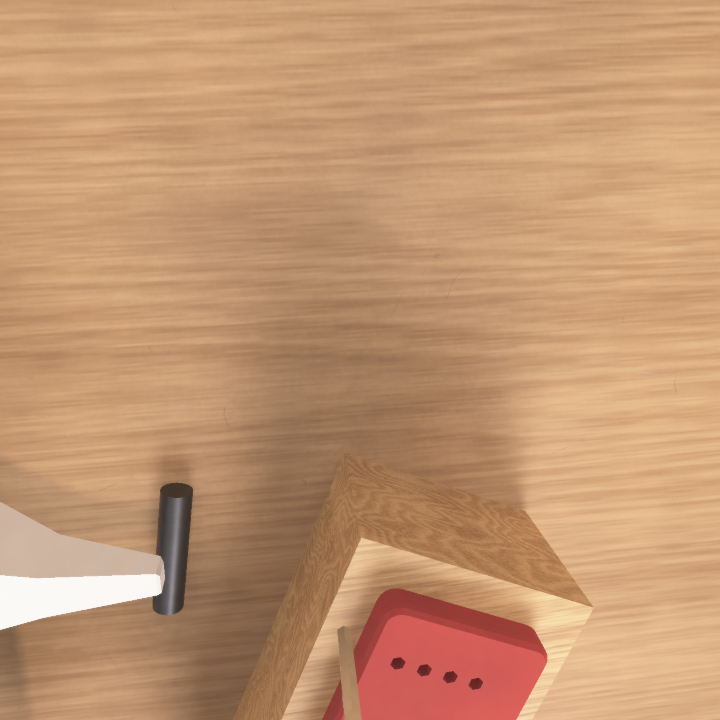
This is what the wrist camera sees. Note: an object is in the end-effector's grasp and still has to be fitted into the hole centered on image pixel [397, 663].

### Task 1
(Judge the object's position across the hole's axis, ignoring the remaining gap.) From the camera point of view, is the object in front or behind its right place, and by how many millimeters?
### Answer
In front, 19.8 mm
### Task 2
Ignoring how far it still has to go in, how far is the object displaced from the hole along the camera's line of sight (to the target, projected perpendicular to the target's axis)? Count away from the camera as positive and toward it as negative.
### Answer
-19.8 mm
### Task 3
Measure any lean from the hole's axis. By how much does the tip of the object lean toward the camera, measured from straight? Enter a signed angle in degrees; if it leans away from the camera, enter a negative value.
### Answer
-8.7°
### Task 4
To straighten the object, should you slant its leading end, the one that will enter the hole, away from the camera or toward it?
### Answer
toward
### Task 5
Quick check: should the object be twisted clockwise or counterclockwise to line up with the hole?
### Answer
clockwise
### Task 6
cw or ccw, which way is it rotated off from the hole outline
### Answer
ccw
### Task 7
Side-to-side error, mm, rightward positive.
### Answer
-12.3 mm
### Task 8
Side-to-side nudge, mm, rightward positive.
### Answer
12.3 mm
